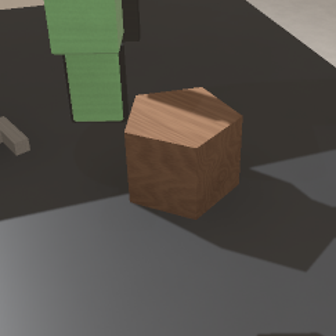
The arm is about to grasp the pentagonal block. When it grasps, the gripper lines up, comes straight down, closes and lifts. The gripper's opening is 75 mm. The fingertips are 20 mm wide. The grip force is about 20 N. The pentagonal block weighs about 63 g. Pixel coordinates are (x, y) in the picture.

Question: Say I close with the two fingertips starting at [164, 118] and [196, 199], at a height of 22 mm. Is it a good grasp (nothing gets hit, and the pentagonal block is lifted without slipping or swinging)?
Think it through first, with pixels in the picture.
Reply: Way in: clear.
The fingers overlap it by 22 mm from their tips.
Width at the pads: 57 mm
Once gripped, the pads press on it head-on.
Weight: about 63 g
Center of mass: [180, 149], 4 mm horizontally from the middle of where it's gripped
The pads can hold that.
Answer: Yes
